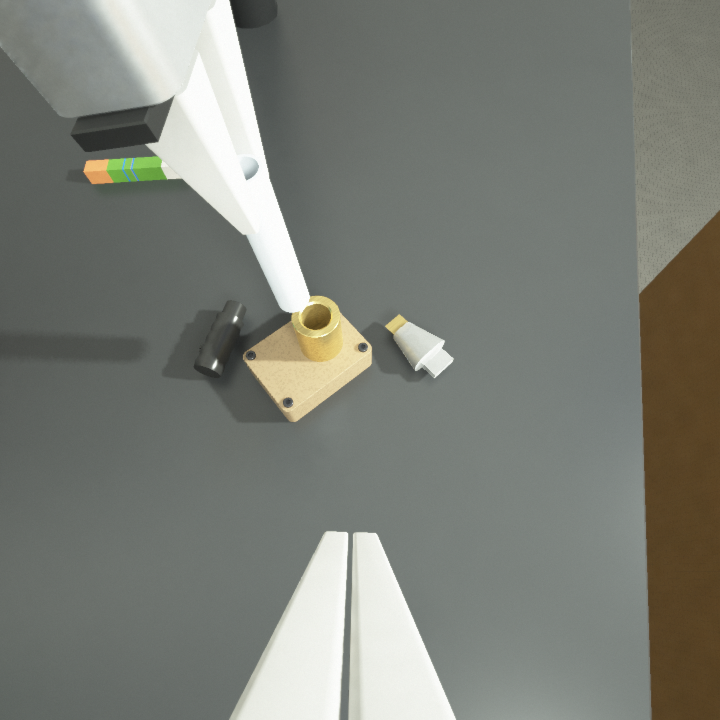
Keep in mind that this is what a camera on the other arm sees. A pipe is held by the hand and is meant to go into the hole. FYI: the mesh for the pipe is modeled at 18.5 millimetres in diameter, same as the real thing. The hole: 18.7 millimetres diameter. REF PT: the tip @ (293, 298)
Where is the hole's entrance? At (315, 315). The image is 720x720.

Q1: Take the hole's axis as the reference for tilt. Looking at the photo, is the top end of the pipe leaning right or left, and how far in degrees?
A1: Left, 3.8°
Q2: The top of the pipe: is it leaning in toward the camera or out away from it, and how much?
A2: Out away from the camera, 1.7 degrees
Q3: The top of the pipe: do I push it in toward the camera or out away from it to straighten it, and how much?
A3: In toward the camera, 1.7 degrees
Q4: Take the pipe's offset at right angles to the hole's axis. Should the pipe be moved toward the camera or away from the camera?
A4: toward the camera
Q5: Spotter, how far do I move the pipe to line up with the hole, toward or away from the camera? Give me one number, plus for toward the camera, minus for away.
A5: +3.6 mm
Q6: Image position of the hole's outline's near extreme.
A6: (318, 328)
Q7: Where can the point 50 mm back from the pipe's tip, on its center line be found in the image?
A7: (270, 240)
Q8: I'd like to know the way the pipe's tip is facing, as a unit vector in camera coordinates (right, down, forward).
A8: [0.09, 0.44, 0.89]
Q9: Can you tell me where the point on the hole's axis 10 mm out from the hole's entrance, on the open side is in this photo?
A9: (313, 306)
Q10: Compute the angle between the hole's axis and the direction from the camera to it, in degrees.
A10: 31.8°
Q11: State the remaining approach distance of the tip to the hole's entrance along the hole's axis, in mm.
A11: 17.6 mm
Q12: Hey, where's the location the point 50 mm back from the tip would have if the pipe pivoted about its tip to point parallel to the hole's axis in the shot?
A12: (277, 241)
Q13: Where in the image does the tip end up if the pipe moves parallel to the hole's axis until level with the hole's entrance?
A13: (298, 314)
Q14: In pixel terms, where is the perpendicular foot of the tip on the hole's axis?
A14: (312, 299)
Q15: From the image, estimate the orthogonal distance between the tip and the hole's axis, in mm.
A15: 10.8 mm
